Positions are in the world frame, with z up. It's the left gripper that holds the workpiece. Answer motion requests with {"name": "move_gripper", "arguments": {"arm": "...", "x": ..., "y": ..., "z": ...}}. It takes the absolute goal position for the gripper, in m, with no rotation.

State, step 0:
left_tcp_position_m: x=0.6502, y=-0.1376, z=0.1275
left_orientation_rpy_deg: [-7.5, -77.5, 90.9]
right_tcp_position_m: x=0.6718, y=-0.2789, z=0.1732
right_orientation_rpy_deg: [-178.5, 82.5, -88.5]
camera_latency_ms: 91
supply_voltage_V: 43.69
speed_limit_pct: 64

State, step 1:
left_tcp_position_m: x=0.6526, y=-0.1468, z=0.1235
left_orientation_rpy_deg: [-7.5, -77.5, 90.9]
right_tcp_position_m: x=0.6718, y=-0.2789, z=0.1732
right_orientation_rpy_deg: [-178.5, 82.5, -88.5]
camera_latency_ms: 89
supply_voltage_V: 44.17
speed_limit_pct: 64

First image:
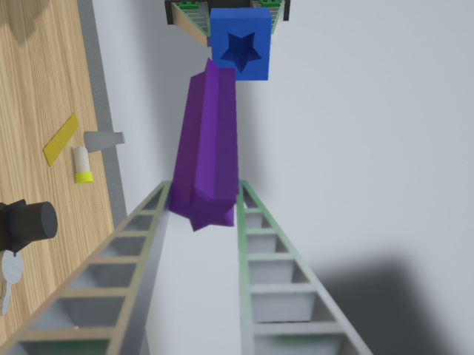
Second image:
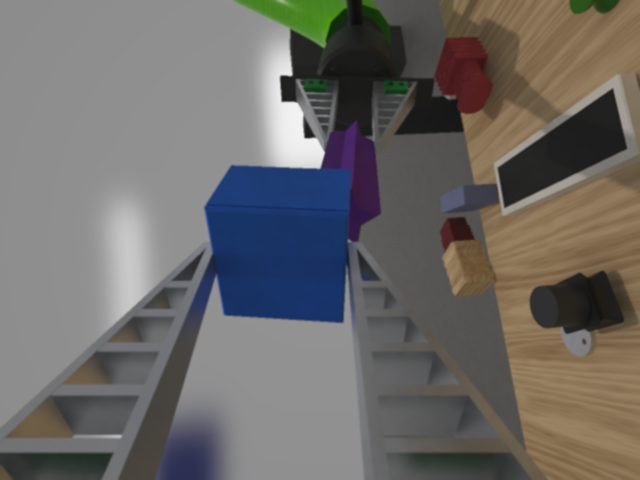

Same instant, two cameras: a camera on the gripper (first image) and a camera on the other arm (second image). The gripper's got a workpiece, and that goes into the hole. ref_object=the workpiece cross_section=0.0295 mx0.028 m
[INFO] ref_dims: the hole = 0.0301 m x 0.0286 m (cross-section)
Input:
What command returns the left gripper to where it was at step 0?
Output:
{"name": "move_gripper", "arguments": {"arm": "left", "x": 0.6502, "y": -0.1376, "z": 0.1275}}
